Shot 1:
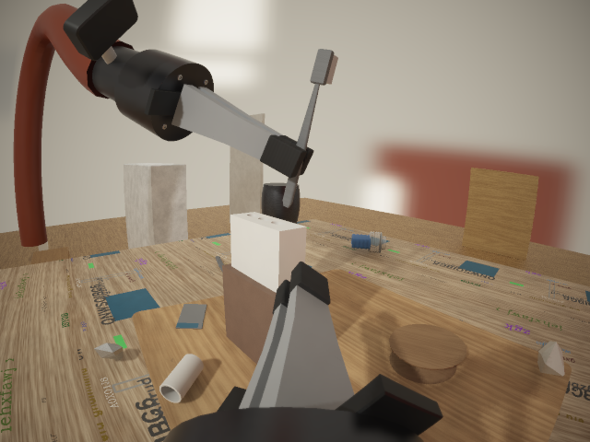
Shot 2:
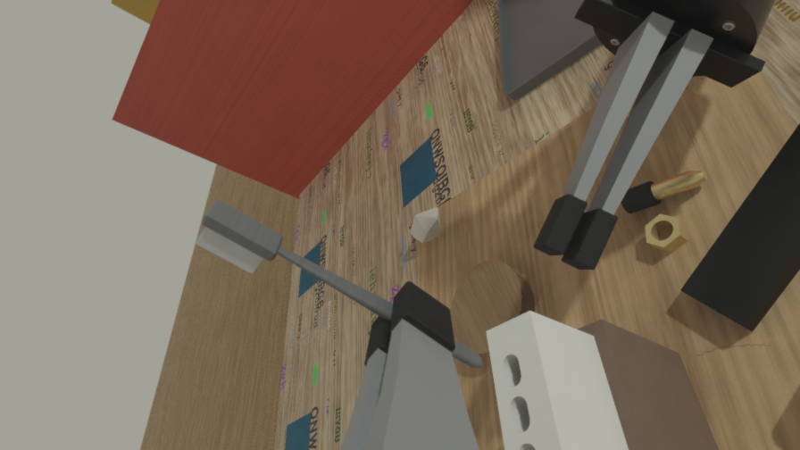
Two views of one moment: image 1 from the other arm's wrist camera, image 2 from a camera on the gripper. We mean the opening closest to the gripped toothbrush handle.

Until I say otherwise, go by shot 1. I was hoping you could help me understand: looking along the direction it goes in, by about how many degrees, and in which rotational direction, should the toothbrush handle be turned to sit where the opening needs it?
16° clockwise
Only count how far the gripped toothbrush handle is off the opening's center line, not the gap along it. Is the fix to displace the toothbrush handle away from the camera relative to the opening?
No
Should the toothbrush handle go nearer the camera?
Yes
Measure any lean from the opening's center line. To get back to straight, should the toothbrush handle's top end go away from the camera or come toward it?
Away
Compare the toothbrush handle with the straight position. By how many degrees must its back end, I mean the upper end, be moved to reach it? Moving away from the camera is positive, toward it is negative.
+9°
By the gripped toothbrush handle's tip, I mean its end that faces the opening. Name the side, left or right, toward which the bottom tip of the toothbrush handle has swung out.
left
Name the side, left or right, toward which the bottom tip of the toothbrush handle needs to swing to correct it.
right
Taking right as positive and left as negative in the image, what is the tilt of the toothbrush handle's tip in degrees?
-12°
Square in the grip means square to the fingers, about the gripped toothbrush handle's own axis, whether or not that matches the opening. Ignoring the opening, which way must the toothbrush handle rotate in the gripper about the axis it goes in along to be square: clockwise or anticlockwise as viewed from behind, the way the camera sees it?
anticlockwise
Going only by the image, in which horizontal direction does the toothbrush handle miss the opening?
Rightward
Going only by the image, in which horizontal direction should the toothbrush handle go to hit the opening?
Leftward
